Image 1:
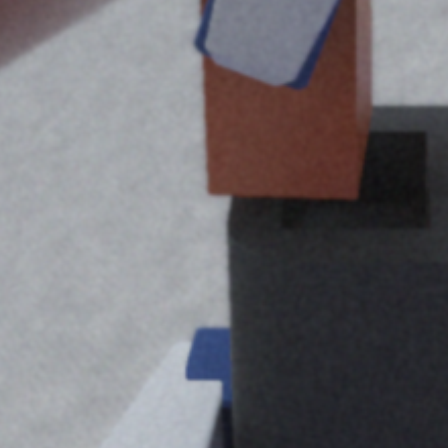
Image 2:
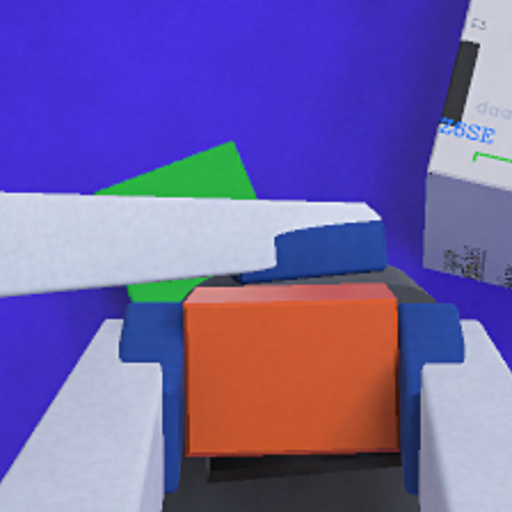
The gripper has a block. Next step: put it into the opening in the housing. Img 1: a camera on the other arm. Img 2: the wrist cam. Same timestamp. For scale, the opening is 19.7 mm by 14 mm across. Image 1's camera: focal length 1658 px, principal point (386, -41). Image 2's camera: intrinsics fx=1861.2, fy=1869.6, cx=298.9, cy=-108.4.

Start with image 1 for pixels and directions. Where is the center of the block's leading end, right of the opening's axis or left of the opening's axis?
Left

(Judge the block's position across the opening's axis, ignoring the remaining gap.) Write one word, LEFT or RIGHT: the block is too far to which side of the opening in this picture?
LEFT

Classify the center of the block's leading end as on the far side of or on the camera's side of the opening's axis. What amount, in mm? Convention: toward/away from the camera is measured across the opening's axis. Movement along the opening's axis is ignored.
0.2 mm to the camera's side

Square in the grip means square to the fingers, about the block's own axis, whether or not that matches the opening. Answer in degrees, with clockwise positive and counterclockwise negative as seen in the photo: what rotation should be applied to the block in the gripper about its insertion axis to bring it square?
+2°

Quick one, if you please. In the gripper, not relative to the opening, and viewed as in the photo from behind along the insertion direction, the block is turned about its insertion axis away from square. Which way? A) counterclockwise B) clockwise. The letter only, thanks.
A

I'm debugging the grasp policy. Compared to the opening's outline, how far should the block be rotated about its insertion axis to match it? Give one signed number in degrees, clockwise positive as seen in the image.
-3°

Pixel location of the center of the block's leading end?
(294, 152)

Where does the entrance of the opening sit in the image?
(351, 177)

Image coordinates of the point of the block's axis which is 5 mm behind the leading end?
(293, 102)

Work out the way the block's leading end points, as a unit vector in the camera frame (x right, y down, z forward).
[0.00, 0.95, 0.33]

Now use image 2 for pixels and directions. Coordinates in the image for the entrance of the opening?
(300, 402)

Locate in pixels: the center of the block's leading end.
(291, 351)

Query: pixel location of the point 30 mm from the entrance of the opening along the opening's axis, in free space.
(301, 445)

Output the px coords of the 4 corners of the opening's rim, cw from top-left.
(196, 338), (392, 321), (405, 466), (207, 483)

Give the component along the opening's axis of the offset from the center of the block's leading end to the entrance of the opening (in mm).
2.7

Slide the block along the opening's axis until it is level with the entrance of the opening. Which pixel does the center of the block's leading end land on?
(291, 349)

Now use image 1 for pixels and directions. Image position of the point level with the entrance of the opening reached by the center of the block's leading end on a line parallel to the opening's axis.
(294, 179)

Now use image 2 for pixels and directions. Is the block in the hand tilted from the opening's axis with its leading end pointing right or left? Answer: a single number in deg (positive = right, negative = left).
0
